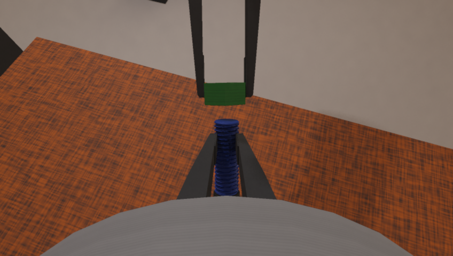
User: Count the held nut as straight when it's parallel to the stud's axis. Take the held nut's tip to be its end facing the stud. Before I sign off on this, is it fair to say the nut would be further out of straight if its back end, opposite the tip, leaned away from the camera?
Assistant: Yes

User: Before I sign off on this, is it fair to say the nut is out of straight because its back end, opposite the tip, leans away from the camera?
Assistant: Yes

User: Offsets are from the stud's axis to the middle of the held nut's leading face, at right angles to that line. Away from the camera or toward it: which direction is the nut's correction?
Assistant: Toward the camera.
